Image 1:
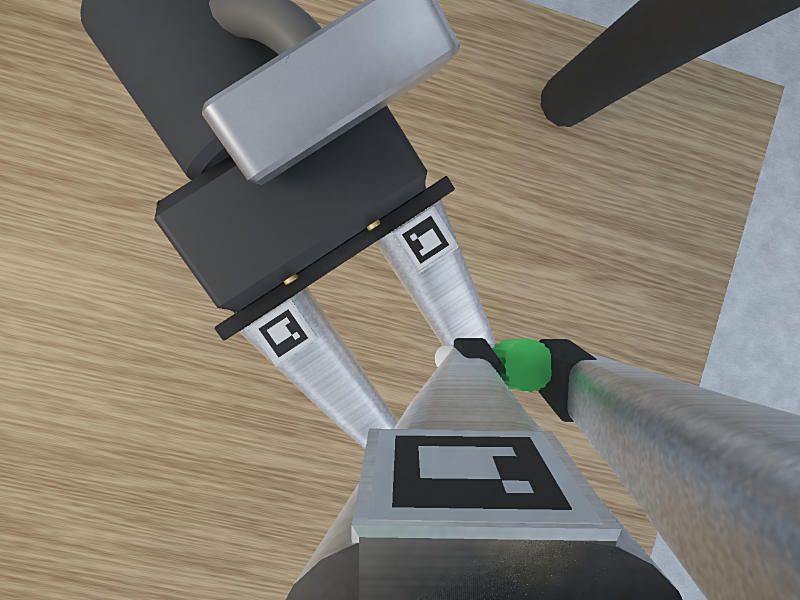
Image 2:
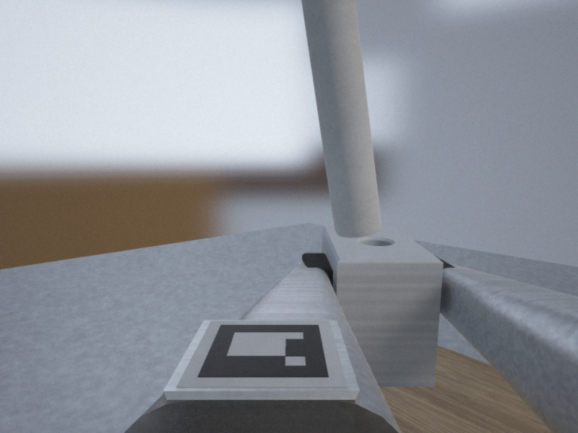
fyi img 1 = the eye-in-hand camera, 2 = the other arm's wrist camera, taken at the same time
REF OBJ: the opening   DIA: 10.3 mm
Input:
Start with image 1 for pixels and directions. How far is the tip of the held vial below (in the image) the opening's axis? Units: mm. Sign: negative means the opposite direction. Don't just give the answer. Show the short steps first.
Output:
Tip at (447, 358), opening at (472, 466)
Gap along the axis ≈ 12.4 mm
Pushed straight in, it lands at (441, 353)
Its miss has a component of 114.2 px toward the top of the picture
Scale that way ≈ 2.72 px/mm
Offset = 114.2 / 2.72 = 42.0 mm
Answer: -42.0
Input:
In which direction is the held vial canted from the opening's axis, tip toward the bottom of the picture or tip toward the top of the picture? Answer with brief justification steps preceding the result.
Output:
Tip at (447, 358)
50 mm back along its center line: (505, 363)
If it were straight, that would be at (482, 389)
The difference has a component of 25.0 px toward the top of the picture
At about 4.05 px/mm, that's 25.0 / 4.05 = 6.2 mm
Its back end leans asin(6.2 / 50) = 7° that way, so its tip points toward the bottom of the picture
Answer: down
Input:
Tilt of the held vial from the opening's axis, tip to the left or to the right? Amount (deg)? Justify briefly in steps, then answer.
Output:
Tip at (447, 358)
50 mm back along its center line: (505, 363)
If it were straight, that would be at (482, 389)
The difference has a component of 23.2 px to the right
At about 4.01 px/mm, that's 23.2 / 4.01 = 5.8 mm
Its back end leans asin(5.8 / 50) = 7° that way, so its tip points to the left
Answer: 7° left
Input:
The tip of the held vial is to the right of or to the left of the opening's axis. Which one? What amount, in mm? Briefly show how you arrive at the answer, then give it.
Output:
Tip at (447, 358), opening at (472, 466)
Gap along the axis ≈ 12.4 mm
Pushed straight in, it lands at (441, 353)
Its miss has a component of 31.8 px to the left
Scale that way ≈ 2.71 px/mm
Offset = 31.8 / 2.71 = 11.7 mm
Answer: 11.7 mm left
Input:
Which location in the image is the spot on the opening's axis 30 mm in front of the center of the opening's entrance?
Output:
(494, 500)
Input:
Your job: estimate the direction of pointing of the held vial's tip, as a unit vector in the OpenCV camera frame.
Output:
[-0.20, 0.08, 0.98]
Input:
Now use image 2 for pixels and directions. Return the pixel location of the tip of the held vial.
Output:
(358, 231)
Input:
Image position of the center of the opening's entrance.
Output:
(375, 241)
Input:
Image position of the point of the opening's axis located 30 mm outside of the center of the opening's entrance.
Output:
(379, 144)
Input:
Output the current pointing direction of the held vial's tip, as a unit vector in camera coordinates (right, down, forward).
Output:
[0.16, 0.96, 0.21]
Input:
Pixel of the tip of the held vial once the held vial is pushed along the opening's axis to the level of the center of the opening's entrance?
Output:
(356, 289)
